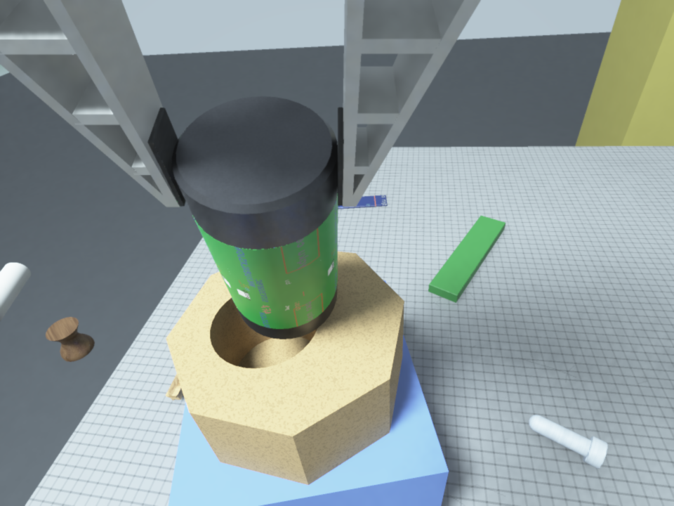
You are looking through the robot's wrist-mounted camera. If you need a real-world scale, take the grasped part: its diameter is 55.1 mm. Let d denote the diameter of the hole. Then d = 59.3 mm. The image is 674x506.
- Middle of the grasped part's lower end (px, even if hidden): x=287, y=292
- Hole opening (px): x=265, y=321
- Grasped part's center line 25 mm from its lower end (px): x=282, y=269
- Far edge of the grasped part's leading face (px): x=276, y=255
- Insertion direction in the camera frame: [0.08, 0.76, 0.64]
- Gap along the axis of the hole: 7.9 mm
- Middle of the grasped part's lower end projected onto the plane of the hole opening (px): x=289, y=302
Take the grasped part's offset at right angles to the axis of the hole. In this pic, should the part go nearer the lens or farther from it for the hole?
Nearer
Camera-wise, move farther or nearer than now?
Nearer
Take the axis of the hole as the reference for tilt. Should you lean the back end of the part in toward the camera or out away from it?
away
